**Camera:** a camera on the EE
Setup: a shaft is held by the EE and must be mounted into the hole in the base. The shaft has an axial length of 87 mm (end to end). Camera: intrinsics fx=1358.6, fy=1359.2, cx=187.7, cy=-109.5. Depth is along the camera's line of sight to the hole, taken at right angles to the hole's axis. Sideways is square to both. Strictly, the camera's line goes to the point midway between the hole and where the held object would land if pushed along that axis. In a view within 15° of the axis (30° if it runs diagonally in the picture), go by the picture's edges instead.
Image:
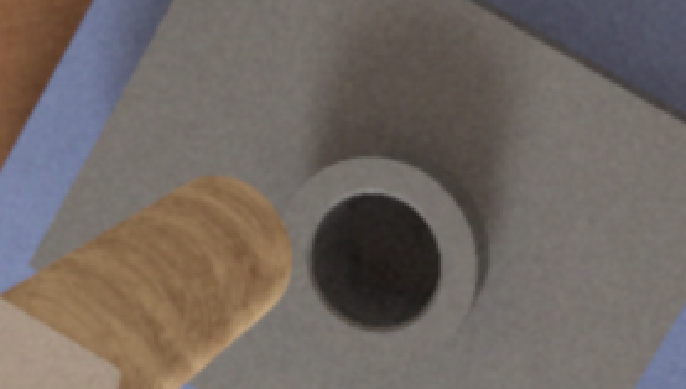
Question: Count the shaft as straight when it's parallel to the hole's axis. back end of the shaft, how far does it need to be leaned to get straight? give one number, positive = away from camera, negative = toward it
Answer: -12.5°
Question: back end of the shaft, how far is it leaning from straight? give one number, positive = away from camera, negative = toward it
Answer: +12.5°
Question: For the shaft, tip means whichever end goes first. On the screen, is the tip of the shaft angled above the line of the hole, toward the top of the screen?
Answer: Yes
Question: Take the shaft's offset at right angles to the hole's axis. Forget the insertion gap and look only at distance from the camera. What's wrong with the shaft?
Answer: Too far from the camera.
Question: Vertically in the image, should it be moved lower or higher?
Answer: Lower
